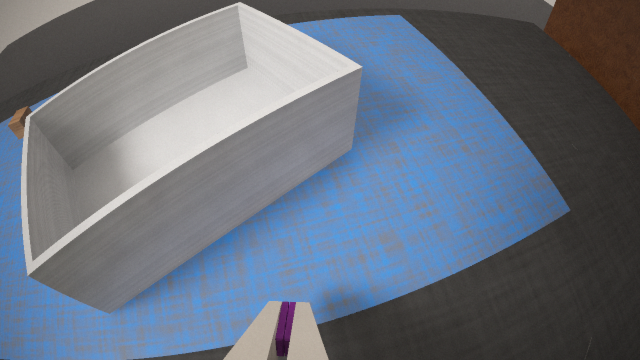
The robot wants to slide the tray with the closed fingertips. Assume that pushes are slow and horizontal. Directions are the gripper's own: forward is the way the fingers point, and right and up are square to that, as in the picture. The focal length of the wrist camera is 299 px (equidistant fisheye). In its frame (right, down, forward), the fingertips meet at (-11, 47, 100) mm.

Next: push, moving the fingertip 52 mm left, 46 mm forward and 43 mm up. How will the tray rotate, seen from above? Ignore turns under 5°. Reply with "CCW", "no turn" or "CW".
no turn
